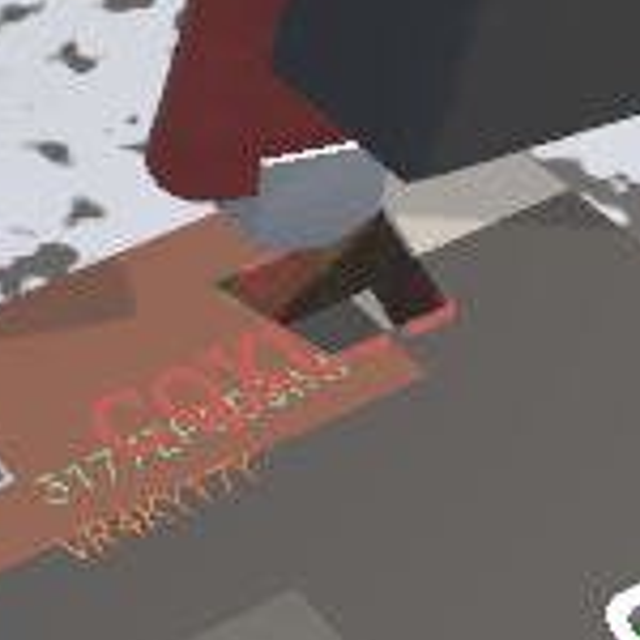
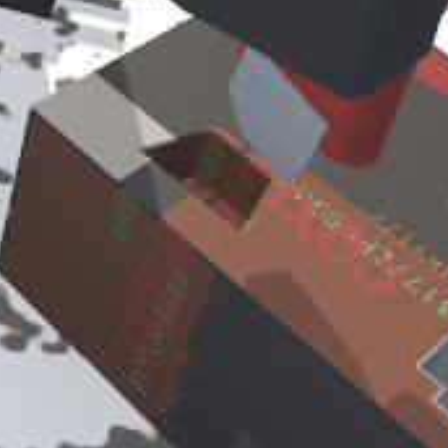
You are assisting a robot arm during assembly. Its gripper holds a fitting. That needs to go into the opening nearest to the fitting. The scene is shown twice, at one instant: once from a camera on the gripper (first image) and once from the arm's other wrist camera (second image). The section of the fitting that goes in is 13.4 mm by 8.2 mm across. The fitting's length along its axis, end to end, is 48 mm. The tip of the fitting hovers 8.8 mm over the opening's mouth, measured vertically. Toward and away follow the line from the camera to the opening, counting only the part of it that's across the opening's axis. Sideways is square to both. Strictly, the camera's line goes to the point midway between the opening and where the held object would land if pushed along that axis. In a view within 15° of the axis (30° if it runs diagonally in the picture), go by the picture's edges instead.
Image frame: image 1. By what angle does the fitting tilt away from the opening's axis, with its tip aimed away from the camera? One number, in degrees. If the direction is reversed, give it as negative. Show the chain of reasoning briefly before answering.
Tip at (286,225)
10 mm back along its center line: (301,124)
If it were straight, that would be at (300,115)
The difference has a component of 7.8 px toward the camera
At about 9.66 px/mm, that's 7.8 / 9.66 = 0.8 mm
Its tail end leans asin(0.8 / 10) = 5° that way, so its tip points away from the camera
=> 5

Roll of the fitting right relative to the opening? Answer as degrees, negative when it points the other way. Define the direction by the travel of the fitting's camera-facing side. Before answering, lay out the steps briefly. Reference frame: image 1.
Across its tip, its midline runs from (233,236) to (339,215)
Matched to the opening, that would run from (240,246) to (331,204)
So it's rolled about 16° left
=> -16

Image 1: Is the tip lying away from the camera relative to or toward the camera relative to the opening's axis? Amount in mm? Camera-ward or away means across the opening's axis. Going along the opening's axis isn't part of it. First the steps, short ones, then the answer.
Image 1: tip at (286,225), opening at (343,285)
Image 2: tip at (276,150), opening at (215,171)
Let g be the gap along the axis, d the offset away from image 1's camera, and s the offset to the right in image 1
s ≈ -4.3 mm
In image 1 it looks 3.5 mm out along the axis: 0.72 g + 0.7 d + 0.01 s = 3.5
In image 2 it looks 4.6 mm out along the axis: 0.72 g - 0.25 d + 0.64 s = 4.6
Solving: g = 8.8 mm, d = -4.0 mm
=> Toward, 4.0 mm
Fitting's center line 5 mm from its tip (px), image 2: (293,119)
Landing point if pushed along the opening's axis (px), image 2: (253,202)
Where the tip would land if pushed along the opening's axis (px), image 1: (275,314)

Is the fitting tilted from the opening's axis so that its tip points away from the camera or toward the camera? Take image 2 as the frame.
Toward
